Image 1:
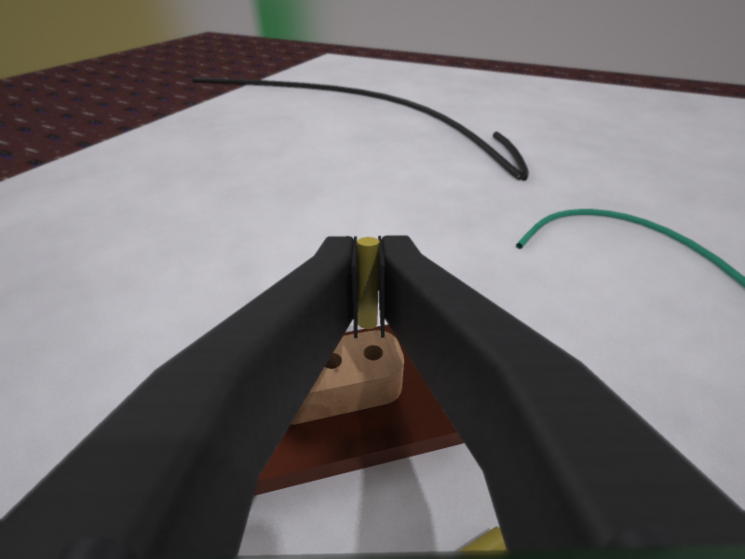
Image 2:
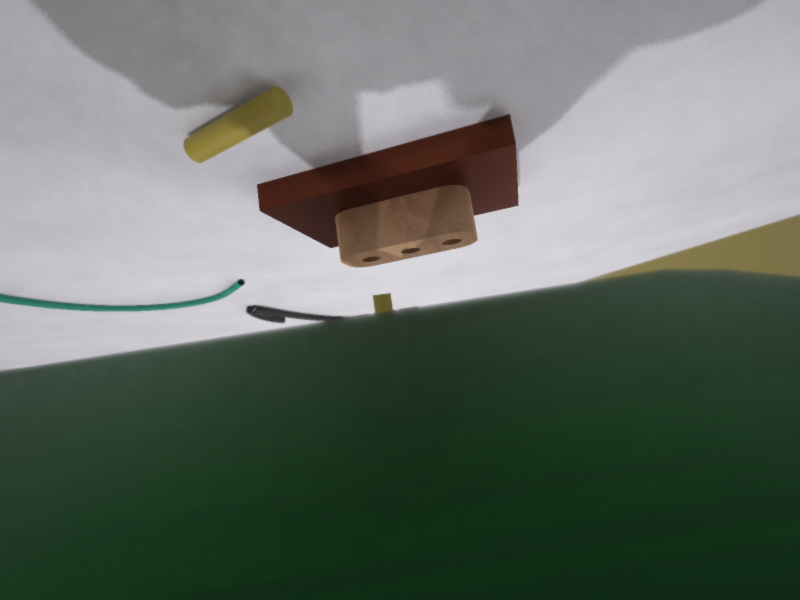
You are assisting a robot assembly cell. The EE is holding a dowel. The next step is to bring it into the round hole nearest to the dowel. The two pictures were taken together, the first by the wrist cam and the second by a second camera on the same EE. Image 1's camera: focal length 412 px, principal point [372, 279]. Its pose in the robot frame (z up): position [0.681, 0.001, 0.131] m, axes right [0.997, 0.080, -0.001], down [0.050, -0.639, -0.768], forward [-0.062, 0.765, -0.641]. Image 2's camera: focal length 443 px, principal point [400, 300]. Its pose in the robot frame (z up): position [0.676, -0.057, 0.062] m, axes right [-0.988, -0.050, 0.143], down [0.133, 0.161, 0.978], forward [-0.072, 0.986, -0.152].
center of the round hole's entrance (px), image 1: [373, 352]
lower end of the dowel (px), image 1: [367, 323]
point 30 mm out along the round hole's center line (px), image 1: [373, 284]
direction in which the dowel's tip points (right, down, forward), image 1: [-0.01, 0.87, 0.49]
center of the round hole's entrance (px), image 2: [371, 259]
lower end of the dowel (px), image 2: [381, 294]
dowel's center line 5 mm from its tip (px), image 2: [383, 308]
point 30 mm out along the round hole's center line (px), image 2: [383, 346]
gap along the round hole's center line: 12 mm
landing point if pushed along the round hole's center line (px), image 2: [376, 259]
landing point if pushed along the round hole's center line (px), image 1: [368, 348]
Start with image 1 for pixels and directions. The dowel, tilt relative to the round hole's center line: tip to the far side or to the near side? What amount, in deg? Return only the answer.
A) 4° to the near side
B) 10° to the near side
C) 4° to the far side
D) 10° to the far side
B
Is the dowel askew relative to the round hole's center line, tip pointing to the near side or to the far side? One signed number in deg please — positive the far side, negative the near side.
-10
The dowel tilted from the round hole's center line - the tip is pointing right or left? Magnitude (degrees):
left, 1°
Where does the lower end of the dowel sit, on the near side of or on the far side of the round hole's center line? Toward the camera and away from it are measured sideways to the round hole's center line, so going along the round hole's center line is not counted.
far side
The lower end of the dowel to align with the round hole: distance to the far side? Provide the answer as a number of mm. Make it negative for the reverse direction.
-2
